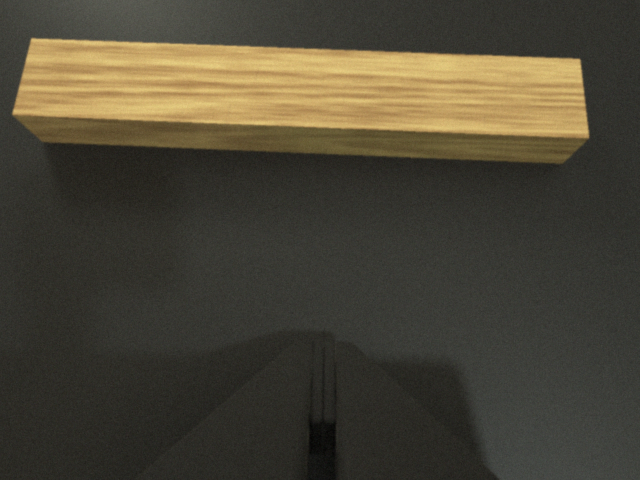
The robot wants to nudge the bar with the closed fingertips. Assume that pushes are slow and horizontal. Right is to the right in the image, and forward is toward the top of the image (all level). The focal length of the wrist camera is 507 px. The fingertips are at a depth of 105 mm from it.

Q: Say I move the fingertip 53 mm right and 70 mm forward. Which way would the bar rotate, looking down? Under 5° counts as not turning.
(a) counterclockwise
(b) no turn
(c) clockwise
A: a
